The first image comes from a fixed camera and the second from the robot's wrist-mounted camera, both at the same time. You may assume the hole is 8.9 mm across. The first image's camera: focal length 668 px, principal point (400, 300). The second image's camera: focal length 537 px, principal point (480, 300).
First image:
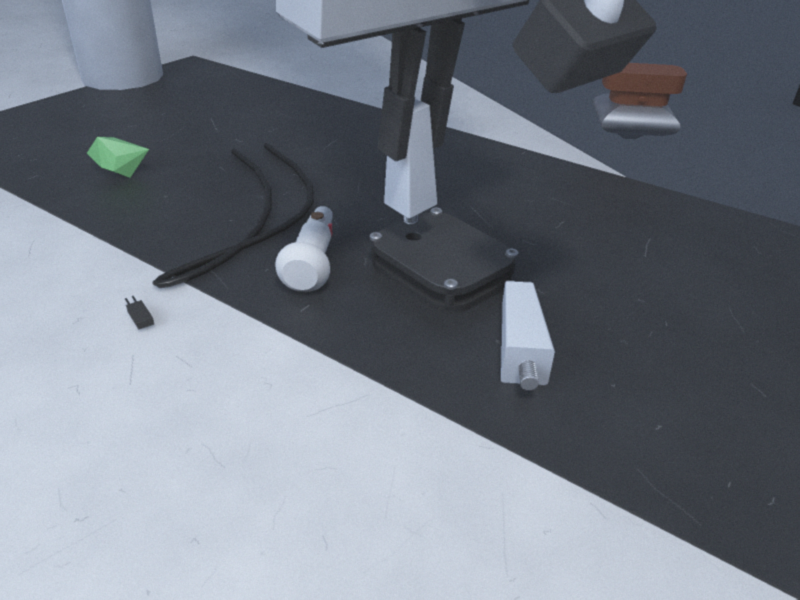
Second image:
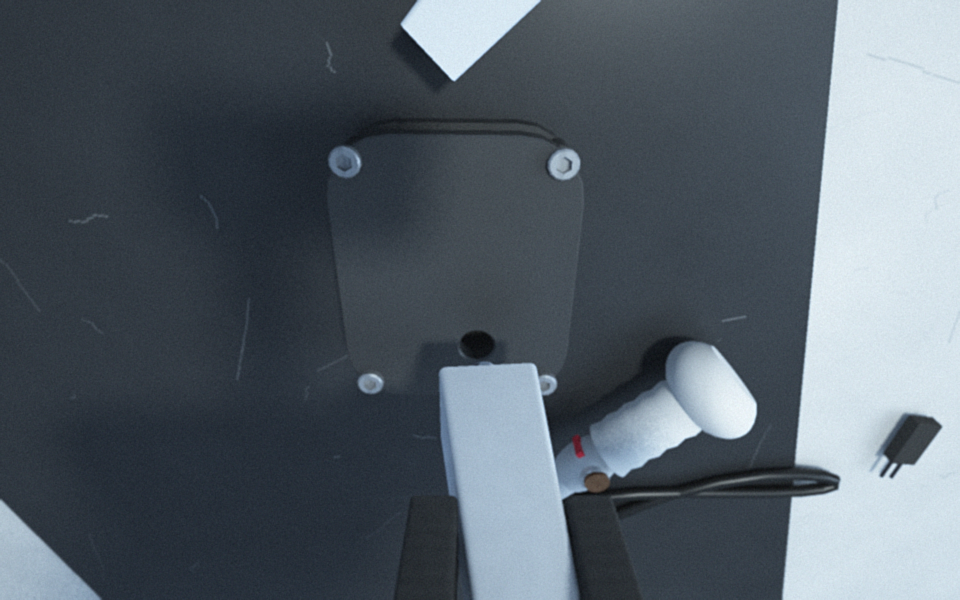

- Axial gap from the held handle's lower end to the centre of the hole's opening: 1.0 cm
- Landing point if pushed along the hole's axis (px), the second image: (482, 350)
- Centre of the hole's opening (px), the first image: (413, 235)
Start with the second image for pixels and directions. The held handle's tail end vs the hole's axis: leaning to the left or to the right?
Right
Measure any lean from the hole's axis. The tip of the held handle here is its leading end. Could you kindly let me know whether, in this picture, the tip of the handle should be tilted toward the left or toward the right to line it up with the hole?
The tip should be tilted toward the right.
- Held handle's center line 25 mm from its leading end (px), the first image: (410, 180)
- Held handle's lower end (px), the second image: (482, 374)
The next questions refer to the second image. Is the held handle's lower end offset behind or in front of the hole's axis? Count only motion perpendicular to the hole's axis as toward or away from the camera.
Behind
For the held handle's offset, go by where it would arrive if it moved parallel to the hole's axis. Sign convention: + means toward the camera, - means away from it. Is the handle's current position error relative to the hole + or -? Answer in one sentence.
The error is -.
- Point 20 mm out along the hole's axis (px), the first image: (415, 203)
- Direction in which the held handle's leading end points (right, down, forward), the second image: [-0.09, -0.47, 0.88]
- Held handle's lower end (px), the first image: (410, 220)
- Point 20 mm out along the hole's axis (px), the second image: (476, 397)
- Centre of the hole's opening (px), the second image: (476, 346)
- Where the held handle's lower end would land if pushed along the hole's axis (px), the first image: (410, 235)
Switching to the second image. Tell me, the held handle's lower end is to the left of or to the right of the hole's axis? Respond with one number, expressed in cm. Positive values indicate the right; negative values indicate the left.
0.1
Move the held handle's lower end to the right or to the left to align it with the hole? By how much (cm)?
0.1 cm left
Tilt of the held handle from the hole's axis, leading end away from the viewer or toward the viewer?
Away
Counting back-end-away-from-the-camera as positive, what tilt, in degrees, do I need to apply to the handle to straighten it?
2 degrees
